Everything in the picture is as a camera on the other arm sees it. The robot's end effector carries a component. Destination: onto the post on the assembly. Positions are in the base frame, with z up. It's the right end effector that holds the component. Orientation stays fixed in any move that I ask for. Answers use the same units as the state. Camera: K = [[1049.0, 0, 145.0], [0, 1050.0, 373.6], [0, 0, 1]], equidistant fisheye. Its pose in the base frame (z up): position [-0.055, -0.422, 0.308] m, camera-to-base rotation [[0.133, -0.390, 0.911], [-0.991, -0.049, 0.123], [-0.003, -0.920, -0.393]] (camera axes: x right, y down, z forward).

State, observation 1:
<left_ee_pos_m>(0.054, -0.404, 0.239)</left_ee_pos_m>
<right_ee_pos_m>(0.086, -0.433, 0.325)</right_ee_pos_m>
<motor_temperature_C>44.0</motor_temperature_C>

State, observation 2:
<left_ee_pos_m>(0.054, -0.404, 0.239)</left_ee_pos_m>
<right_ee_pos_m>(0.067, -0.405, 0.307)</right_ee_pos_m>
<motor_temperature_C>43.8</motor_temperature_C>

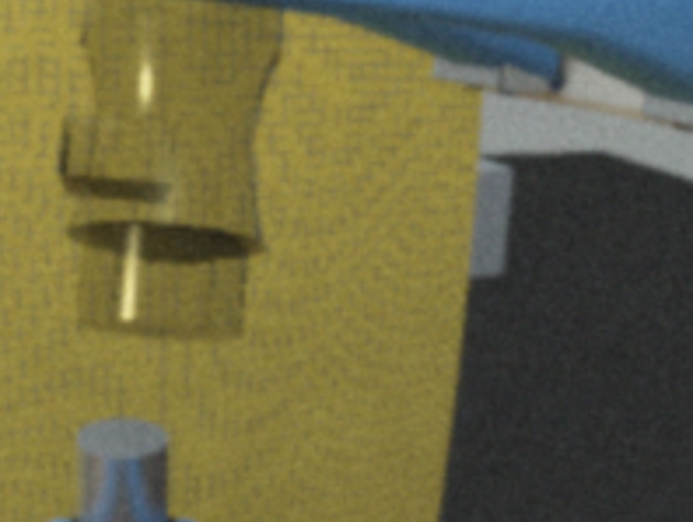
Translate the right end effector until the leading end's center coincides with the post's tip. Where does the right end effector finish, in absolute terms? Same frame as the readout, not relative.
(0.066, -0.401, 0.294)

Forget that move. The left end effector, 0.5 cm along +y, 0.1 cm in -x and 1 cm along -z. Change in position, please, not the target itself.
(-0.001, 0.005, -0.010)

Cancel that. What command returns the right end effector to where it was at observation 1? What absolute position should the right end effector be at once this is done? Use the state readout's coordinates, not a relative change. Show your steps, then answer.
Now at (0.067, -0.405, 0.307)
Move by (0.019, -0.028, 0.018)
x: 0.067 + 0.019 = 0.086
y: -0.405 - 0.028 = -0.433
z: 0.307 + 0.018 = 0.325
Answer: (0.086, -0.433, 0.325)

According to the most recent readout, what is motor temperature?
43.8 C
